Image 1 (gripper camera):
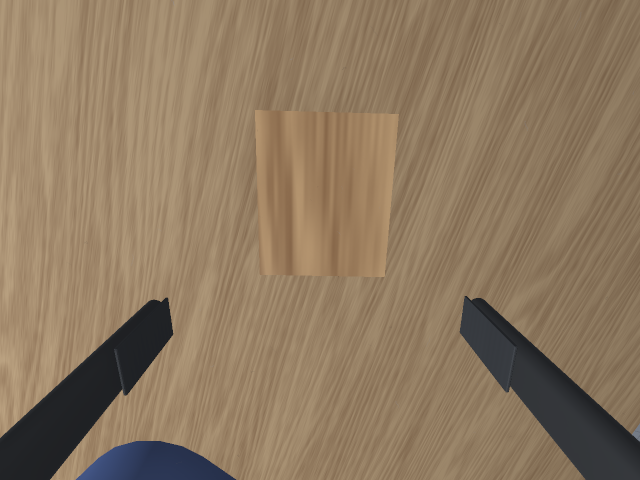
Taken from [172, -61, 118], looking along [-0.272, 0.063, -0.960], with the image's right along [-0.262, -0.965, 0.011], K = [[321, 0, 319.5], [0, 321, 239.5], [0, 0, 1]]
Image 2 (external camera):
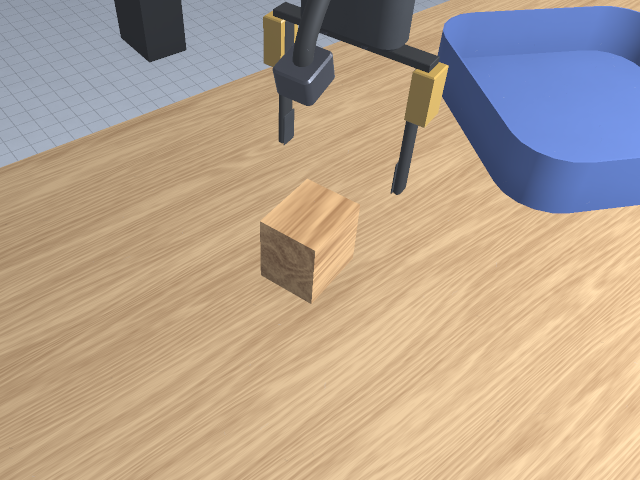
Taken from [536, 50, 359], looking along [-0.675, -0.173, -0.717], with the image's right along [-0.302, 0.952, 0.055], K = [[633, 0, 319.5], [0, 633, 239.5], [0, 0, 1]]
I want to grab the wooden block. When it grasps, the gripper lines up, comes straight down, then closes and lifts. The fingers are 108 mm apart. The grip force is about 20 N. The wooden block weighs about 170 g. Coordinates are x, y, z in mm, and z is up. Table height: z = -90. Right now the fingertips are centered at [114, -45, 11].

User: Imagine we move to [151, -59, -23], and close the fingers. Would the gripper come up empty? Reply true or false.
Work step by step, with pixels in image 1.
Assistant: Open fingertips: [201, 198] and [447, 197]
Their height above the table: 67 mm
Way in: clear.
The fingers overlap it by 3 mm from their tips.
Width at the pads: 57 mm
Once gripped, the pads press on it head-on.
Weight: about 170 g
Center of mass: [323, 189], 1 mm horizontally from the middle of where it's gripped
The pads can hold that.
Answer: false

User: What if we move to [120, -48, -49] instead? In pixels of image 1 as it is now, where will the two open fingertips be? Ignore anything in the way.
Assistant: [219, 250] and [417, 249]

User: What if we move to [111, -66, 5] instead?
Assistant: [232, 302] and [509, 300]

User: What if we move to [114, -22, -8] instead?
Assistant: [140, 306] and [390, 304]

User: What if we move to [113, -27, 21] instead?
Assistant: [109, 346] and [421, 344]
